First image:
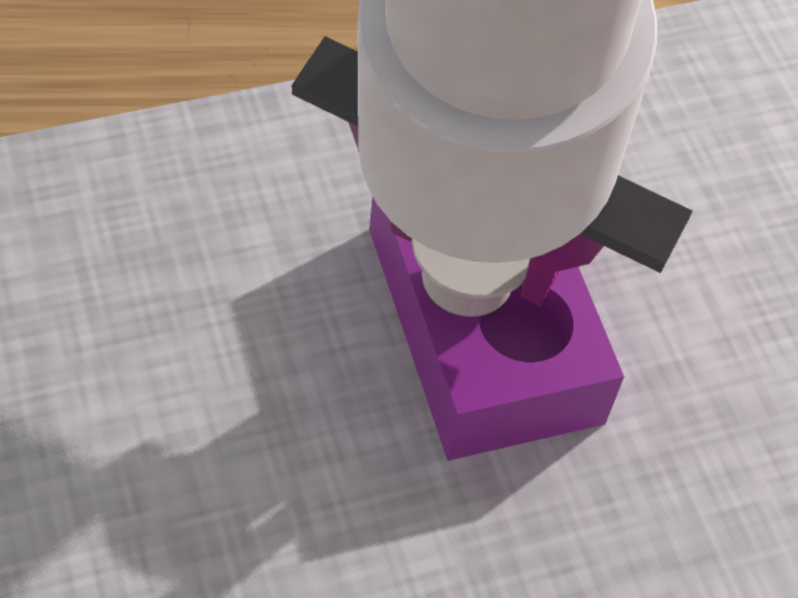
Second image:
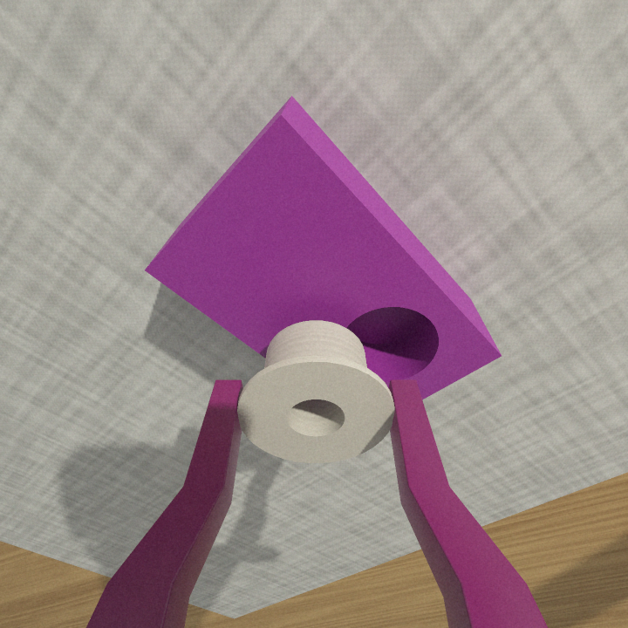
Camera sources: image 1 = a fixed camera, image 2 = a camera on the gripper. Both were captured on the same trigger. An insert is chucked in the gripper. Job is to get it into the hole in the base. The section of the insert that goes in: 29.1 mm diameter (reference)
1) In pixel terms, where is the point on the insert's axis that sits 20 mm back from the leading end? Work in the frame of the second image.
(315, 413)

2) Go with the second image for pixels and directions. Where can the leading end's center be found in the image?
(315, 359)

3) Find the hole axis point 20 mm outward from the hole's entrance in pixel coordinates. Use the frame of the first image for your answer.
(535, 287)

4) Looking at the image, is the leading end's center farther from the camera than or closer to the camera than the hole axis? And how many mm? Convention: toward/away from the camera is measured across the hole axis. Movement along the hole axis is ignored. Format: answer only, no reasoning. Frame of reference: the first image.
Farther, 6.7 mm

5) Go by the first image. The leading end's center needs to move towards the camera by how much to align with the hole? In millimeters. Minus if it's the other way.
6.7

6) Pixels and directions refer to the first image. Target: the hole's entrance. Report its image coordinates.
(526, 321)

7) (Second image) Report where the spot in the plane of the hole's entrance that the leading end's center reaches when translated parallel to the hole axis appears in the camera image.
(316, 343)

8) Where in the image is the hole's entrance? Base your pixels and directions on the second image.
(388, 347)

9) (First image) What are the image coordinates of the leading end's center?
(467, 277)

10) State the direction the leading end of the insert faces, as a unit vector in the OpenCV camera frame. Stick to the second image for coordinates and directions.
[0.00, -0.60, 0.80]

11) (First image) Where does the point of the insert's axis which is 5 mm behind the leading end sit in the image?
(469, 268)

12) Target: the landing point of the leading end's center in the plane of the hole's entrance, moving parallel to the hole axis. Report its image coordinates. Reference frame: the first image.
(465, 289)

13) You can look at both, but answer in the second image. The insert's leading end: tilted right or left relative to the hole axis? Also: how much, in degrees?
Left, 1°
